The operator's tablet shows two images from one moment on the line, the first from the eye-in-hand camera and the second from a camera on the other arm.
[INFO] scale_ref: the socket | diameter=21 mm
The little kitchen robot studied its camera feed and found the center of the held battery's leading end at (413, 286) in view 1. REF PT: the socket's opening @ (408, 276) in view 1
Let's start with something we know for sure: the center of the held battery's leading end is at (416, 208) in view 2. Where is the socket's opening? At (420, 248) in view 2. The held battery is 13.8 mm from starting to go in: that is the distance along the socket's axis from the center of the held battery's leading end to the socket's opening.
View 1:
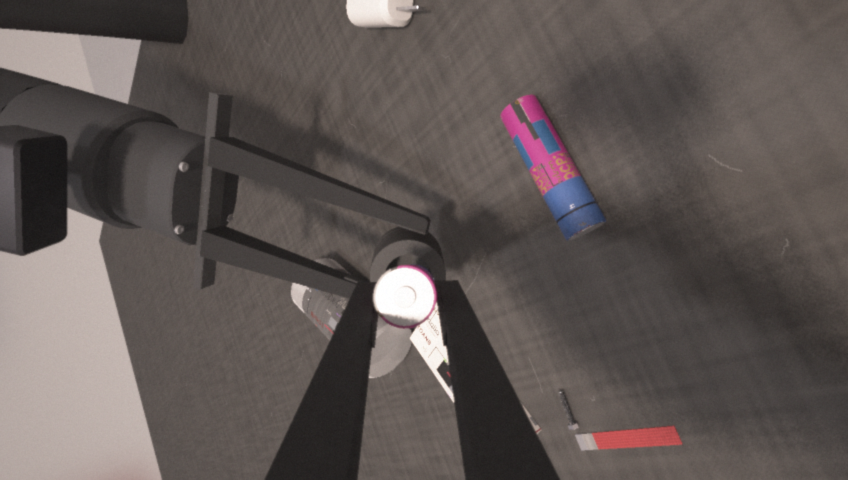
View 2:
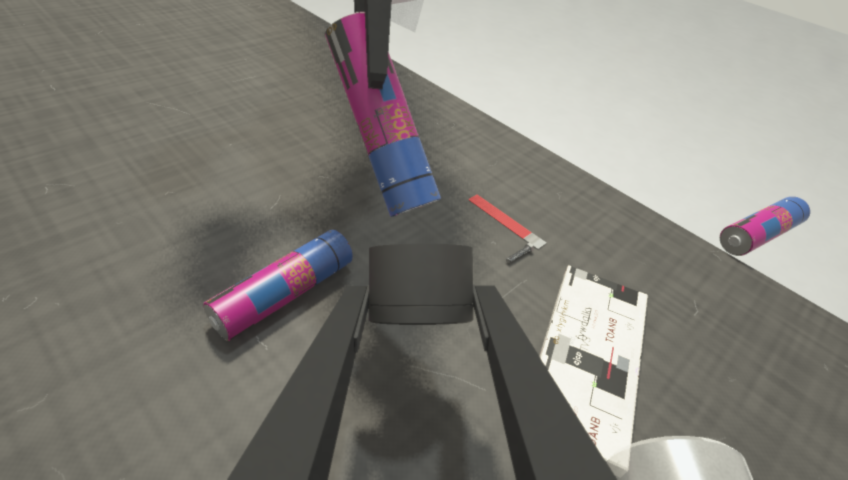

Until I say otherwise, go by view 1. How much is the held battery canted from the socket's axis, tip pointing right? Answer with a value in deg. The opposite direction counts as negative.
2
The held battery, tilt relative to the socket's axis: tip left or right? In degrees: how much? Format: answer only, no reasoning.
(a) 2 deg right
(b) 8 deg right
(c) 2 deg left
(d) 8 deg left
a
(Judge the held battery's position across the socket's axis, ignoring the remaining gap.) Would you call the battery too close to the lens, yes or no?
Yes
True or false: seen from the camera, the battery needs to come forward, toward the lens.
False
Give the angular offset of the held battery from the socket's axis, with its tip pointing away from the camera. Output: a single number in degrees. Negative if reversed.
21
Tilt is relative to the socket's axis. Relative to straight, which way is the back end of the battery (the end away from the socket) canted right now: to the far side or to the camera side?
Camera side
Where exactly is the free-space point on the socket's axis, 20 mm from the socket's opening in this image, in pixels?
(408, 294)
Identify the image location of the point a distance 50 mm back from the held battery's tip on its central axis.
(407, 293)
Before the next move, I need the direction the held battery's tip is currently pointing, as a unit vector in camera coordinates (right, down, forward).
[0.01, 0.05, 1.00]
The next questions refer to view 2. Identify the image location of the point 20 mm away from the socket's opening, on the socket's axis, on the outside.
(420, 189)
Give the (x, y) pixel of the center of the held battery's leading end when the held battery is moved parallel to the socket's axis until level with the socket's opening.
(416, 248)
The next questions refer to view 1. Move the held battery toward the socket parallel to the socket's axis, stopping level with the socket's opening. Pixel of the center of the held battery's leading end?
(412, 274)
